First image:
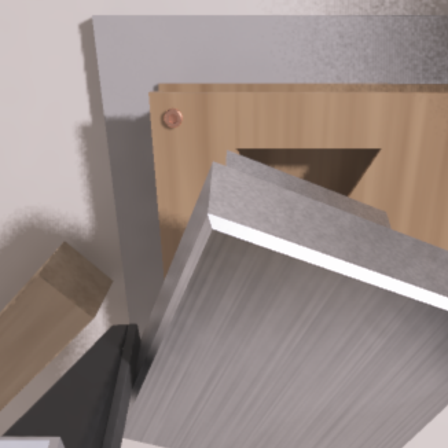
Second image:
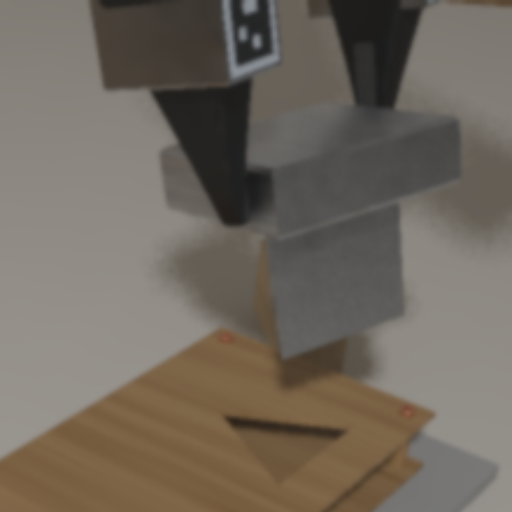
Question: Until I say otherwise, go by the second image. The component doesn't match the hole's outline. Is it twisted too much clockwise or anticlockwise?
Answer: clockwise
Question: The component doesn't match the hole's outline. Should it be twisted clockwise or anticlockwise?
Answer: anticlockwise
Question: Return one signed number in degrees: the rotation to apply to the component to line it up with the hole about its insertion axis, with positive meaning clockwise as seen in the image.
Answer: -23
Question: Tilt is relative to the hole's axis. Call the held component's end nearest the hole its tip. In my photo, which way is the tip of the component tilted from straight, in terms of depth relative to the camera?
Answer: Toward the camera
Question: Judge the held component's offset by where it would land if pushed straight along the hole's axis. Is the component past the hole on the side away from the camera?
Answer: Yes
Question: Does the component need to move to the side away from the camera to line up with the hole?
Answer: No
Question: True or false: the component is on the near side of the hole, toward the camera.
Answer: False
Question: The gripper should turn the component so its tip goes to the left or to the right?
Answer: So the tip goes to the left.
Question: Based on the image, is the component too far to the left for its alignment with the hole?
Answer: No
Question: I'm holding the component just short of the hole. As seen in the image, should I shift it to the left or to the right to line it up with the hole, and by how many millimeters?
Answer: To the left, 4 mm
